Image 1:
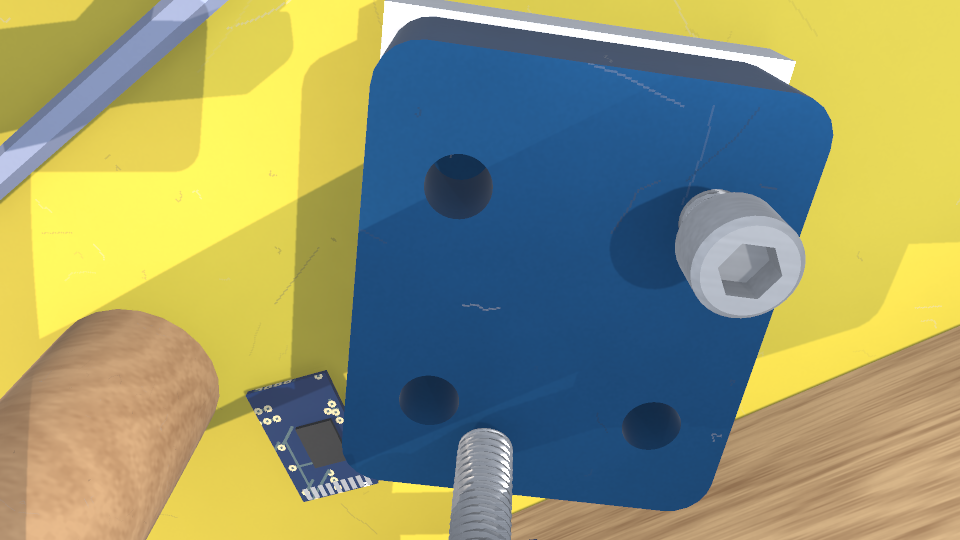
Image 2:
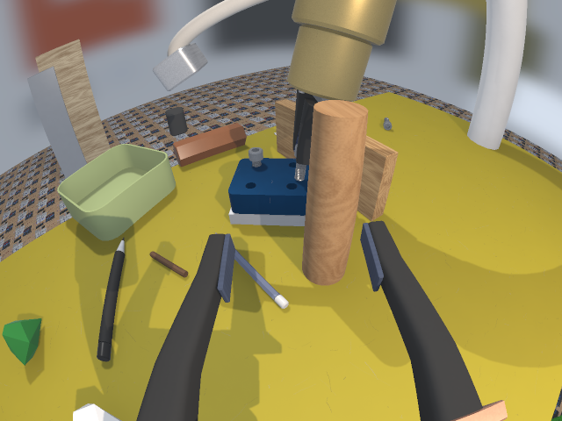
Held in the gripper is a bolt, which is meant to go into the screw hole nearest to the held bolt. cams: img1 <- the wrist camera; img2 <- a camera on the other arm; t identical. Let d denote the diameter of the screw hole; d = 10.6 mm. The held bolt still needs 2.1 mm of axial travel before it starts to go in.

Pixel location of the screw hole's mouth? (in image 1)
(429, 400)
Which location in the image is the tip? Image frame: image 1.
(485, 447)
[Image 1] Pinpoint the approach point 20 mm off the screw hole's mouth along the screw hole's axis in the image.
(421, 478)
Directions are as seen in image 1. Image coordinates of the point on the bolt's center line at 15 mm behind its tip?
(481, 514)
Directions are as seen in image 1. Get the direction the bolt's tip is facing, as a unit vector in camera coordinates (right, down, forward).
[0.05, -0.52, 0.85]
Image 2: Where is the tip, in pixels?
(299, 178)
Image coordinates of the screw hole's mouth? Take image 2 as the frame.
(291, 186)
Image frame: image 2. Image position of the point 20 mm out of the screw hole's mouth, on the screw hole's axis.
(291, 168)
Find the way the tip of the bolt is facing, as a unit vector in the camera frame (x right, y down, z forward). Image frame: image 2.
[-0.06, 0.72, 0.70]
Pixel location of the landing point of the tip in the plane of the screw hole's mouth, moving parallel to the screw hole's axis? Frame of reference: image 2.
(299, 180)
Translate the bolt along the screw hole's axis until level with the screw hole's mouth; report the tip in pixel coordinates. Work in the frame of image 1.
(485, 439)
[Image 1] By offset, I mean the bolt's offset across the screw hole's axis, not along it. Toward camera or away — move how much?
8.1 mm toward the camera.
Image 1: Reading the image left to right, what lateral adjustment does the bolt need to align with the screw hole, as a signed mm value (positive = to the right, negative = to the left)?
-10.3 mm
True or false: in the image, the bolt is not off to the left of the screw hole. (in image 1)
True
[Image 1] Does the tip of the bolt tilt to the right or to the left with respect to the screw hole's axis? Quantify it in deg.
right, 3°
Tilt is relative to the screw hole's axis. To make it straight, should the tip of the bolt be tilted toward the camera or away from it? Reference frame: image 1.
The tip should be tilted 6° away from the camera.
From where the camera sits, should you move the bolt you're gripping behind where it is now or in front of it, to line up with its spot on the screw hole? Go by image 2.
In front
